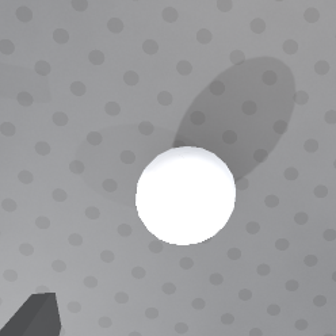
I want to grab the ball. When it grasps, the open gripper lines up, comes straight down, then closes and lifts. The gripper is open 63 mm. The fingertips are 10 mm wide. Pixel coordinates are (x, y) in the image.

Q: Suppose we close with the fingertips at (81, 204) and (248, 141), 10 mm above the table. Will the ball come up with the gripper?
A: Yes
